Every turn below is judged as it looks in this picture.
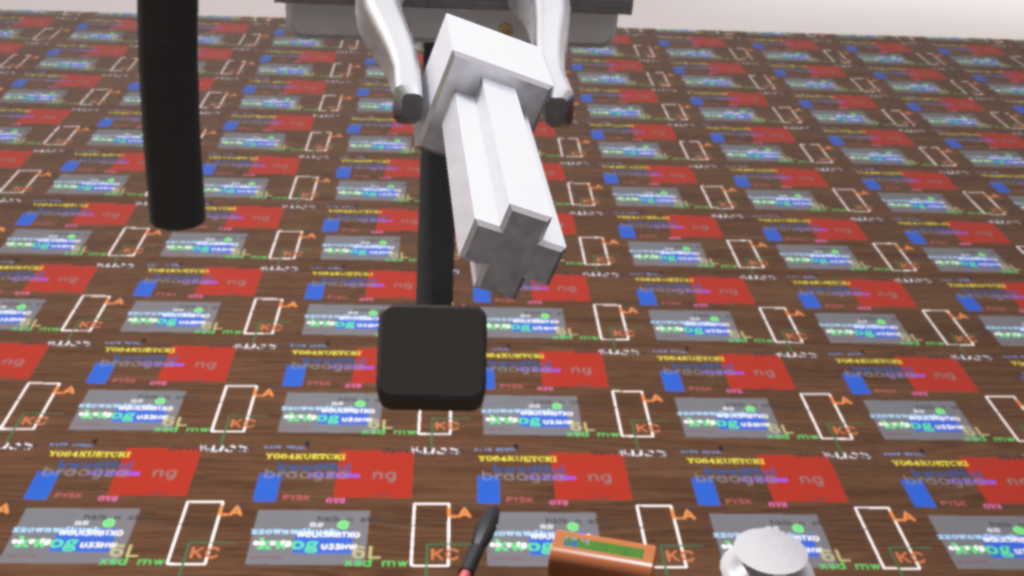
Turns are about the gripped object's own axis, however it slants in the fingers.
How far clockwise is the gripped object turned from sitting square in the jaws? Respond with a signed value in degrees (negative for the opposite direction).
18
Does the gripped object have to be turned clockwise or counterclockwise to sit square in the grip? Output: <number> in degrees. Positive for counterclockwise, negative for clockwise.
18
